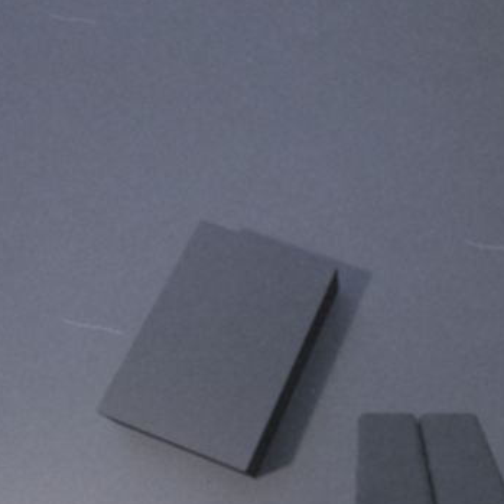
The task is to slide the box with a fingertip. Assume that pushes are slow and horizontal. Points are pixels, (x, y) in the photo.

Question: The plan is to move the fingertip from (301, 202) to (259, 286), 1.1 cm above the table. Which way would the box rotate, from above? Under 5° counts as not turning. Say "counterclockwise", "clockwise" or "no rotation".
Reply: no rotation
